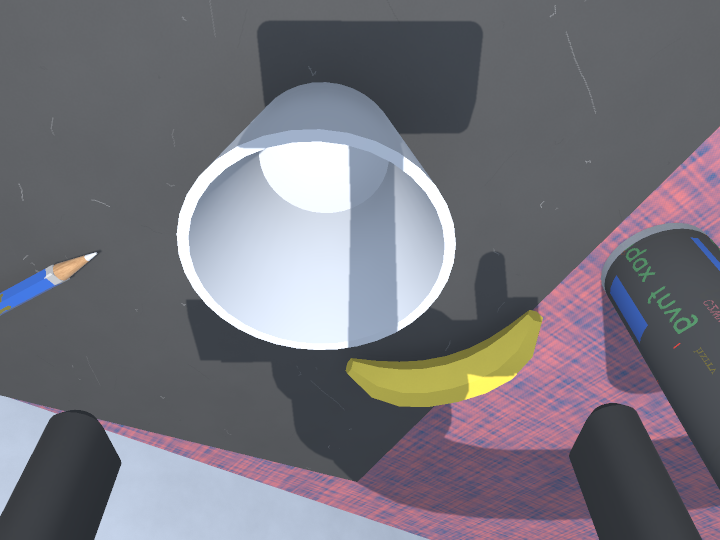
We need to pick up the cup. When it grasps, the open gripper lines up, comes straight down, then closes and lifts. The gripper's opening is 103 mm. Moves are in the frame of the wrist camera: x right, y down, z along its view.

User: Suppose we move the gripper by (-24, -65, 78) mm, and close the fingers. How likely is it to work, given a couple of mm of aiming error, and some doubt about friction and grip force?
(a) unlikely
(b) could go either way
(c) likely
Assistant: a
